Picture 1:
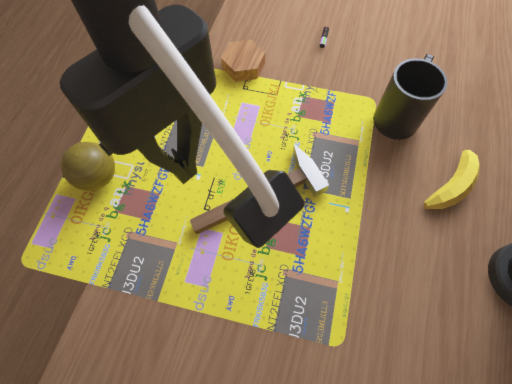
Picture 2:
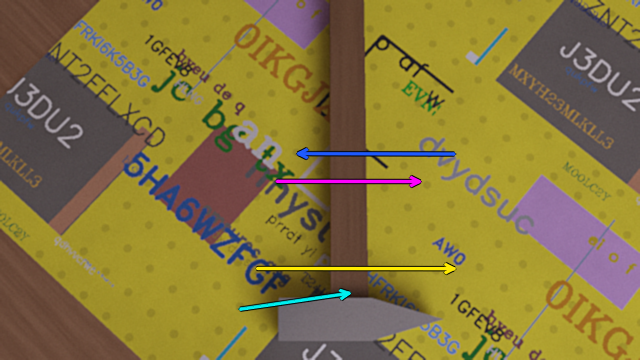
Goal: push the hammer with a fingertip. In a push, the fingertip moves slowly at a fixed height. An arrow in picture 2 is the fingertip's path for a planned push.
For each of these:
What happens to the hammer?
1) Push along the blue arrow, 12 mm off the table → It slides, and turns counterclockwise by about 30° (seen from above).
